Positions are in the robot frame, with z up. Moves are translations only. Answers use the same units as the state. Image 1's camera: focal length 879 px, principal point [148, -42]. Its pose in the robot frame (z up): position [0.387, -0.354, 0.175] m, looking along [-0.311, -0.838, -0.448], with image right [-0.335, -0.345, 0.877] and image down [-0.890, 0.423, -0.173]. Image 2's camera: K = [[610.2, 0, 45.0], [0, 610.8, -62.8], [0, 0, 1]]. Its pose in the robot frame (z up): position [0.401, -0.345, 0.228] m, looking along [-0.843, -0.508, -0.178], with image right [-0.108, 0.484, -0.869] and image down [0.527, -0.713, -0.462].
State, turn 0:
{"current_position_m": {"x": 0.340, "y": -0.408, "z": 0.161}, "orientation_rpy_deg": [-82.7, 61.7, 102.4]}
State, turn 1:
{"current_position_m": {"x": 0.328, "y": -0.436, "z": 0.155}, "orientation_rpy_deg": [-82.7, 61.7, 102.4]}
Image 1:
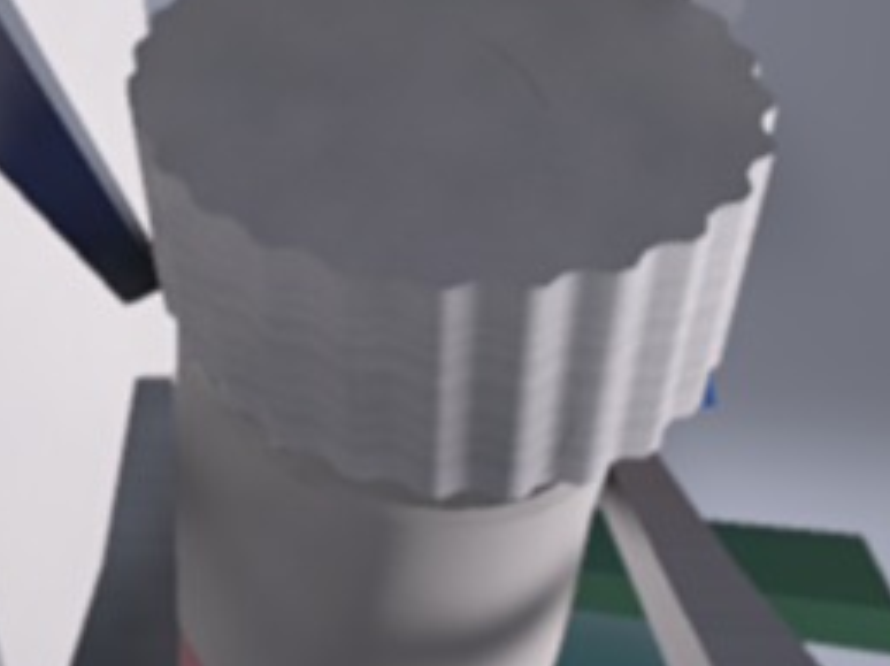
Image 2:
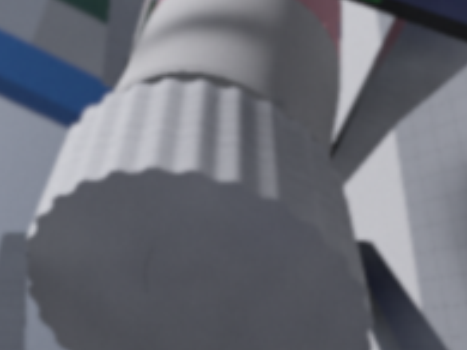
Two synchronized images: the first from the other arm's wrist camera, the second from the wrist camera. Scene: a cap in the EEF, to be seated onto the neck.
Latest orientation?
[-82.7, 61.7, 102.4]
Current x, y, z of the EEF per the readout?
{"x": 0.328, "y": -0.436, "z": 0.155}
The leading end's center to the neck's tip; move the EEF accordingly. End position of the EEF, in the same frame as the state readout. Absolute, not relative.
{"x": 0.316, "y": -0.438, "z": 0.149}
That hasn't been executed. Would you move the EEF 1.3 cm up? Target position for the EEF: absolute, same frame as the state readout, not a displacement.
{"x": 0.328, "y": -0.436, "z": 0.168}
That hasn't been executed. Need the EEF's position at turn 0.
{"x": 0.340, "y": -0.408, "z": 0.161}
